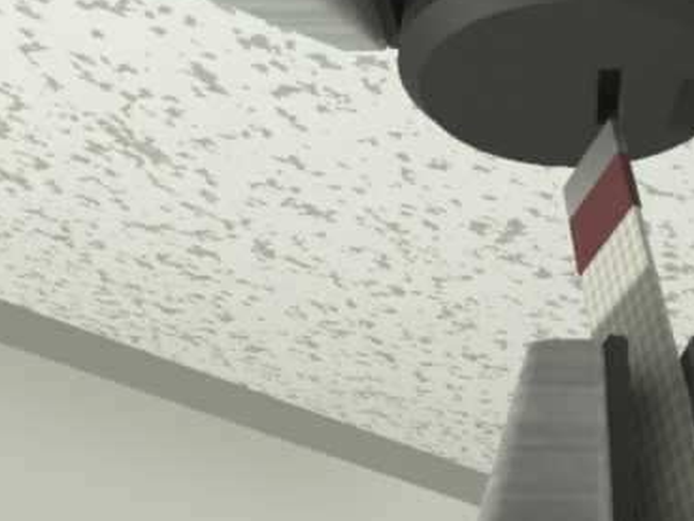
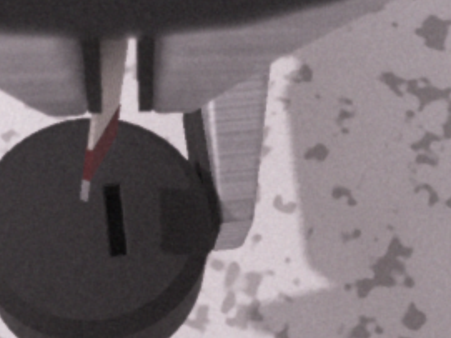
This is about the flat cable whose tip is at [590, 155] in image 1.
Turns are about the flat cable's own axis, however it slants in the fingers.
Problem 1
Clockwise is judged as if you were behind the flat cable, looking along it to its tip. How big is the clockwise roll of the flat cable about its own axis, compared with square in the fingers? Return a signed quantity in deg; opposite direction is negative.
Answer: 23

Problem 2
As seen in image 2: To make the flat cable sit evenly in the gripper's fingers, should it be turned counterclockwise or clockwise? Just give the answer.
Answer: Counterclockwise
